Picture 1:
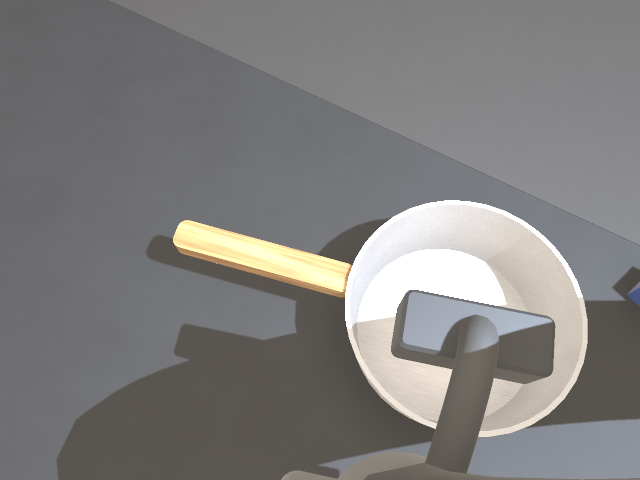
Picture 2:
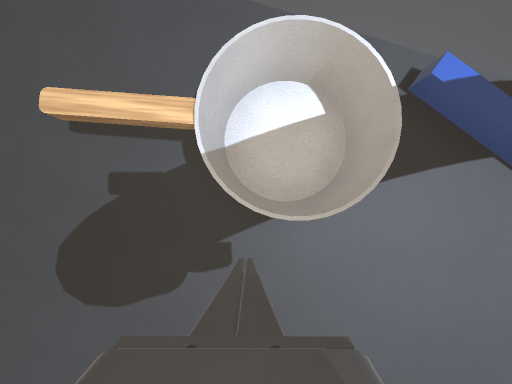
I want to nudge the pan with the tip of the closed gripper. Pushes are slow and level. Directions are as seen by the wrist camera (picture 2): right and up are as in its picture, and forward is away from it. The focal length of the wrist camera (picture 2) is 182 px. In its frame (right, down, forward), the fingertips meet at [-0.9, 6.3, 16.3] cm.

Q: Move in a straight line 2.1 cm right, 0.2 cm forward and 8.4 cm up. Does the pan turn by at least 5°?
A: No.

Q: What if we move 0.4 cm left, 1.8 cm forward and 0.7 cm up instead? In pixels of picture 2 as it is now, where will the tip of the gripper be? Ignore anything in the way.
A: [242, 248]

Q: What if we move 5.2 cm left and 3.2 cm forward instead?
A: [198, 250]

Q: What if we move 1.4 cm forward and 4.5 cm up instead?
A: [246, 210]

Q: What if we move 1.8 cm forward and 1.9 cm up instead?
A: [246, 235]
